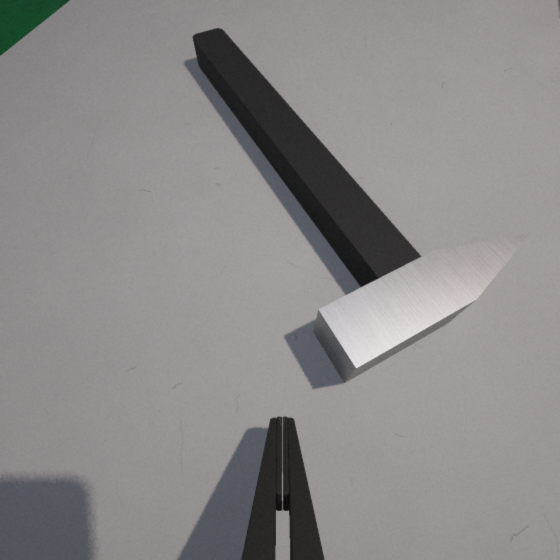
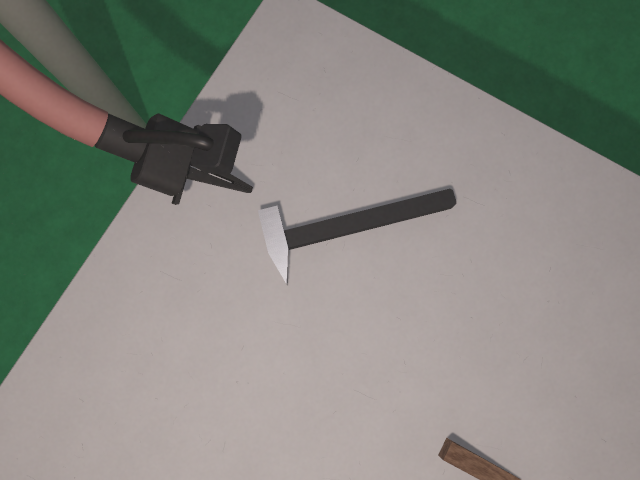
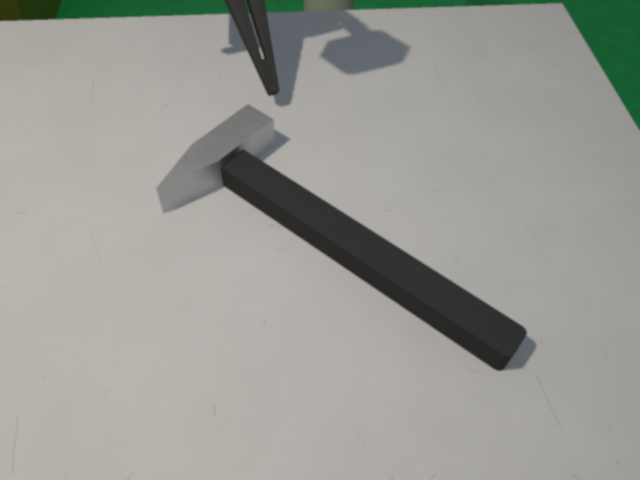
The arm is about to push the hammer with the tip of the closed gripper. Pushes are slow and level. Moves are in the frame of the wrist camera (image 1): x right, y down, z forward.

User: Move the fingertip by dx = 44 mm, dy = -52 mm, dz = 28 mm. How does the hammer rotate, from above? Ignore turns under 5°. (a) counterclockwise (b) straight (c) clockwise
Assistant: b

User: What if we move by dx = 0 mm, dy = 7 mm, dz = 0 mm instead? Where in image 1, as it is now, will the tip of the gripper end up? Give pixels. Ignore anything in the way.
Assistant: (282, 445)

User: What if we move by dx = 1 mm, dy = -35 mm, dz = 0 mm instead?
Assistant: (285, 326)
